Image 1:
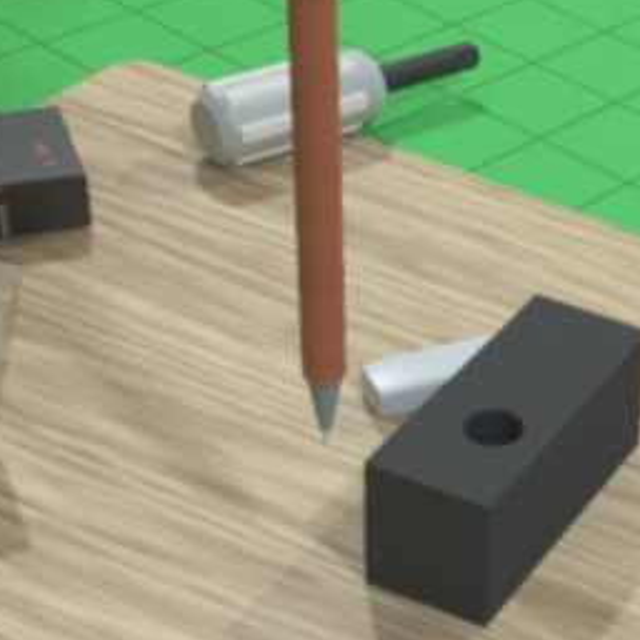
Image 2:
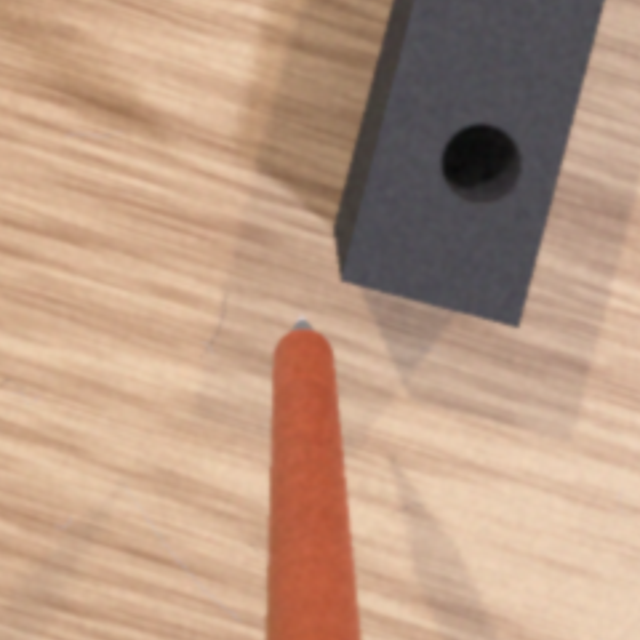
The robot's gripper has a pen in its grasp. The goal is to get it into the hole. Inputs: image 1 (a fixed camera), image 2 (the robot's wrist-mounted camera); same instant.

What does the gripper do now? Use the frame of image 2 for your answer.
Shift the pen 38 mm right and 15 mm toward the camera. Then guide it straight in.
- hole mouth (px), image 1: (493, 427)
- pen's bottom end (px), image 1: (326, 444)
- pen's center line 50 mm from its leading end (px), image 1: (320, 257)
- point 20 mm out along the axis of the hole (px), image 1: (495, 358)
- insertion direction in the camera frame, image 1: [-0.12, 0.81, 0.57]
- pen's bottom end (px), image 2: (302, 318)
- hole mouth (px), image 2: (481, 164)
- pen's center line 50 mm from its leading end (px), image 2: (306, 434)
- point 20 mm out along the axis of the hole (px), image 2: (498, 189)
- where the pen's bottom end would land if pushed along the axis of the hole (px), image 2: (301, 306)
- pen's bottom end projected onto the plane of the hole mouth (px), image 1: (327, 468)
